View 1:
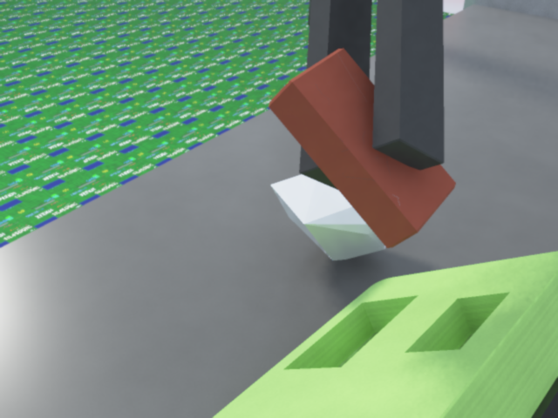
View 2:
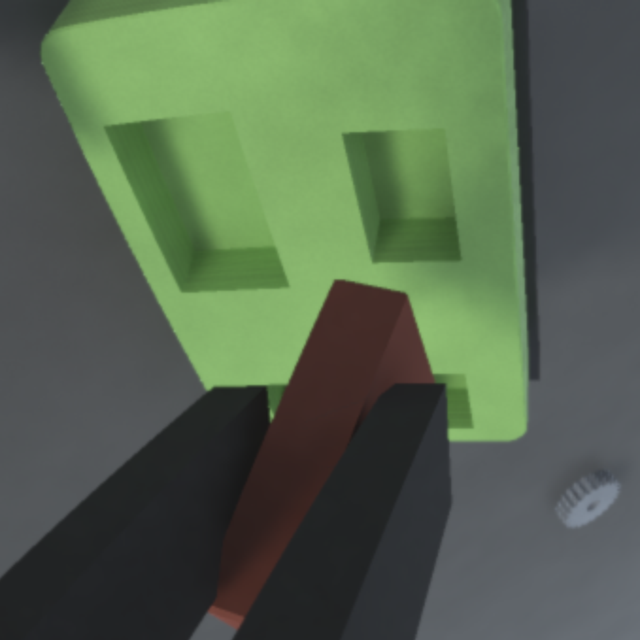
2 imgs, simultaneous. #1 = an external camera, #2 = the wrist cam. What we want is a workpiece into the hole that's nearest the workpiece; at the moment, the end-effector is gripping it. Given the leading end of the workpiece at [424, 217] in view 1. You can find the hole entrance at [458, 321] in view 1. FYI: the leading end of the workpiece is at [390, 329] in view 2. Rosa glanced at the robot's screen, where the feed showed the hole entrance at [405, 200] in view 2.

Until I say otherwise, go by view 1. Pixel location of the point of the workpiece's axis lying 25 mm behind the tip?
[370, 152]
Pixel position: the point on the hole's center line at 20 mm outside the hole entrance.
[434, 262]
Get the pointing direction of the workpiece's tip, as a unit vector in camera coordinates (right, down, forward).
[0.64, 0.77, 0.01]
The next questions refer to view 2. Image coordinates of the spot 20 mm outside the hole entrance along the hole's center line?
[392, 276]
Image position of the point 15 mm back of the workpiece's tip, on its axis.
[358, 407]
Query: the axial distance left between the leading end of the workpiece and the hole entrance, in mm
33.8
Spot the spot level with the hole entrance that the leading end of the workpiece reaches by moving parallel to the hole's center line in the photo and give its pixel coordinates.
[411, 193]
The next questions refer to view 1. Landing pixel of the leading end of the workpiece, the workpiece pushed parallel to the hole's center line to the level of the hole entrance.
[465, 318]
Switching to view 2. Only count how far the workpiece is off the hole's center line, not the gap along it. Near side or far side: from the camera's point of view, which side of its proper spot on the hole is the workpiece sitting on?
Near side
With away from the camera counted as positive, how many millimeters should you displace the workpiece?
2.2 mm
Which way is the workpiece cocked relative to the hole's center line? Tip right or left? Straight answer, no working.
Right
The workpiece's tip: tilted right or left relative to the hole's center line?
Right
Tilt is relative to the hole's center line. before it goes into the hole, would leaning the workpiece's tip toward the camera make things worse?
yes
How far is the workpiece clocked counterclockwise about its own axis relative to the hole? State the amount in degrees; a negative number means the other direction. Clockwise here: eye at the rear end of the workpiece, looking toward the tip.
0
